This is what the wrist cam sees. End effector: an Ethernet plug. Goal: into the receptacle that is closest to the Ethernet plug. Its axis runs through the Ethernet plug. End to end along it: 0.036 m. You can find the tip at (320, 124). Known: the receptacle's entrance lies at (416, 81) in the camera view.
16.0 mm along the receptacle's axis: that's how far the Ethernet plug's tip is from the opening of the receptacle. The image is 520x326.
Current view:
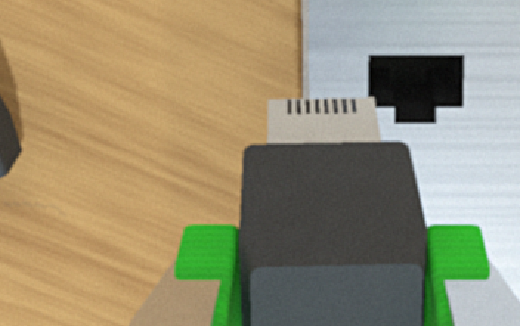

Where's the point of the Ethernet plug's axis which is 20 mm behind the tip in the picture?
(328, 218)
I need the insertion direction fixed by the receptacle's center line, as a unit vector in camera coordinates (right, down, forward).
[0.00, -0.25, 0.97]
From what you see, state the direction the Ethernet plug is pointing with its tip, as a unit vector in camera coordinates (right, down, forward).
[-0.05, -0.33, 0.94]
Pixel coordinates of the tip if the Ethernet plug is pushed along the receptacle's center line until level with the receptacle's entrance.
(322, 76)
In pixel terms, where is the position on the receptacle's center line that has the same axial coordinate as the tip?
(425, 129)
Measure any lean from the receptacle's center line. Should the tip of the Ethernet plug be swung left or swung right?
It should be swung right.
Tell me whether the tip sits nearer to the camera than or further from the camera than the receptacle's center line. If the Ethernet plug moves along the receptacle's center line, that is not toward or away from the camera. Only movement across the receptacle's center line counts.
Nearer
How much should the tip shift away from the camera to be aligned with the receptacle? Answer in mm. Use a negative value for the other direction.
1.6
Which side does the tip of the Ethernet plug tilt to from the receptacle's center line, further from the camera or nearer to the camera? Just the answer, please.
Nearer
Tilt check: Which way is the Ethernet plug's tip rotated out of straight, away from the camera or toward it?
The tip is rotated 5° toward the camera.
